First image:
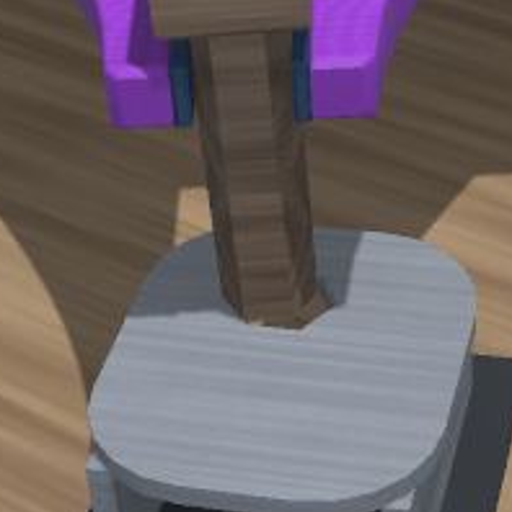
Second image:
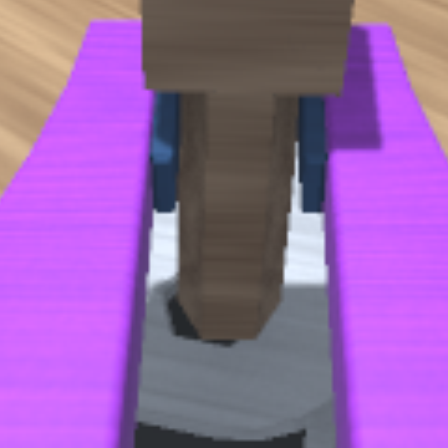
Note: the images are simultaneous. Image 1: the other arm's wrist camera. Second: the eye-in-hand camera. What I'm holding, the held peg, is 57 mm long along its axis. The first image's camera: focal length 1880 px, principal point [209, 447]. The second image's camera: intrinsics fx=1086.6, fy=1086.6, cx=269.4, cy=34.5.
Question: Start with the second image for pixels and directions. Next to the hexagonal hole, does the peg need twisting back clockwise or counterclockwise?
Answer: clockwise
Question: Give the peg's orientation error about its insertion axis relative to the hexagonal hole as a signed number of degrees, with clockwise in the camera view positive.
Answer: -13°
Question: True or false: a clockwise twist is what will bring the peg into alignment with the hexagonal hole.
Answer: True
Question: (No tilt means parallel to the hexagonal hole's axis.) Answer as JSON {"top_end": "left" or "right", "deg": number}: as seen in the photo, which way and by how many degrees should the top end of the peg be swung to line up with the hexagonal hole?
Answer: {"top_end": "left", "deg": 2}
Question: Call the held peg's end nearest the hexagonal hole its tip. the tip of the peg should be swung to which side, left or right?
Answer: right
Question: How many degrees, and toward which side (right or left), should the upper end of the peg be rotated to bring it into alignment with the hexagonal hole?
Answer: 2° to the left
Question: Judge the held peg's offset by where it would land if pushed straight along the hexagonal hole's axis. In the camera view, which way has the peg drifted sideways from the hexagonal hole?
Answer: To the right
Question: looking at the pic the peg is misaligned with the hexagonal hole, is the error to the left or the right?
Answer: to the right
